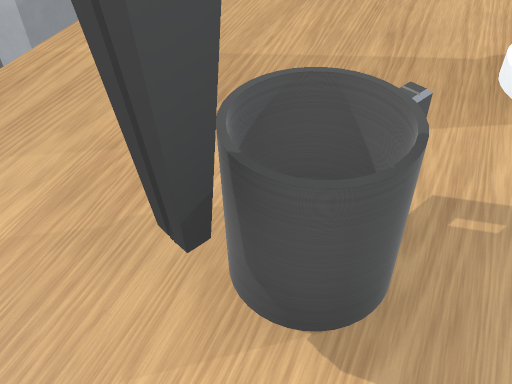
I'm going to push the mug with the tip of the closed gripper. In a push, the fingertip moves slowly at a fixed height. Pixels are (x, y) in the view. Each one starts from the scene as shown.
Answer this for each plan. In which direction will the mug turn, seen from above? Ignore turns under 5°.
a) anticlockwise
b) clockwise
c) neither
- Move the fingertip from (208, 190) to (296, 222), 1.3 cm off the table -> c
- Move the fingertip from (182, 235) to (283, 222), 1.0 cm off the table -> b
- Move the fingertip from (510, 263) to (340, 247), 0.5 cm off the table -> c
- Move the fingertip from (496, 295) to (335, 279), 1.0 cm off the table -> b
